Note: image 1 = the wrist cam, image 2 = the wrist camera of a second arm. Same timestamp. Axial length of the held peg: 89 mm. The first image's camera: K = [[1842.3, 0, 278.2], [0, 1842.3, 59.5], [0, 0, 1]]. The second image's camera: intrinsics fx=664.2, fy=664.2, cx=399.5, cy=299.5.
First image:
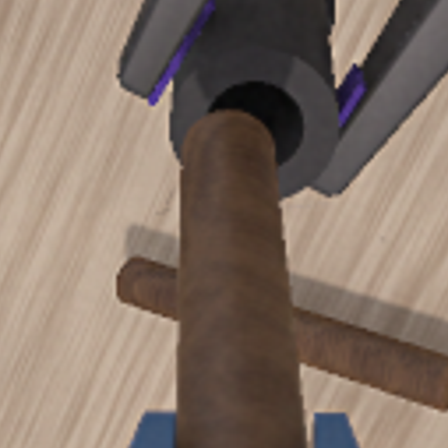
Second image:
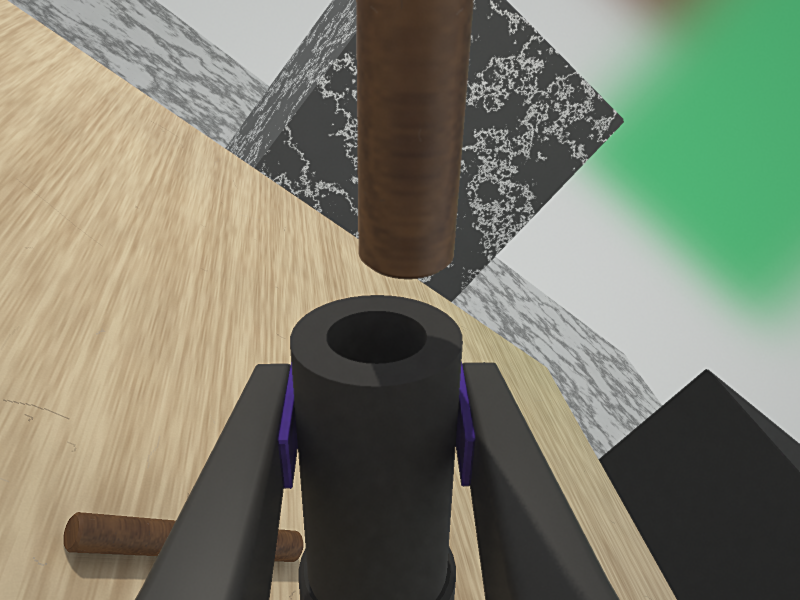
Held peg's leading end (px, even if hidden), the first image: (227, 151)
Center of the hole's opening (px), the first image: (254, 127)
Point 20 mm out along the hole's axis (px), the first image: (255, 194)
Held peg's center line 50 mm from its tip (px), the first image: (236, 332)
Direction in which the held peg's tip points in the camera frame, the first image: [-0.04, -0.31, 0.95]
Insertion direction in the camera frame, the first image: [-0.02, -0.37, 0.93]
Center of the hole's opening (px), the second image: (376, 335)
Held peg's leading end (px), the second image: (405, 259)
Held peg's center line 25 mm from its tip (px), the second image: (413, 46)
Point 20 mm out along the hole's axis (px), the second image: (376, 188)
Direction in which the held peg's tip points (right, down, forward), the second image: [-0.03, 0.85, 0.53]
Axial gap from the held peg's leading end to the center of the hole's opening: 10.7 mm
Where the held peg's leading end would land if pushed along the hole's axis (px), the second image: (404, 333)
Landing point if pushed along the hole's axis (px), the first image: (228, 117)

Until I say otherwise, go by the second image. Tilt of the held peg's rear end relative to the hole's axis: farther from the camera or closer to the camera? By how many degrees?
Closer, 4 deg

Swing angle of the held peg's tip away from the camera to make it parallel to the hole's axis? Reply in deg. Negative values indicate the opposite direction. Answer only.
-4

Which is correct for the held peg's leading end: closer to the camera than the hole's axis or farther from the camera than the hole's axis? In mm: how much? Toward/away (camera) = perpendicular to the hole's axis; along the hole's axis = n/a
Farther, 0.6 mm

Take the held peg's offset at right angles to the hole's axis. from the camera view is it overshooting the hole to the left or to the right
to the right

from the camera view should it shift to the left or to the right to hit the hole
to the left

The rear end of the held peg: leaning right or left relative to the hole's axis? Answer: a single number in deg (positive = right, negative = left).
+1

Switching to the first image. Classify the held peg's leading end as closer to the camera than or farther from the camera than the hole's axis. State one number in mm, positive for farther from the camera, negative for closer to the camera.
-1.4

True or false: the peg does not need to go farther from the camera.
False
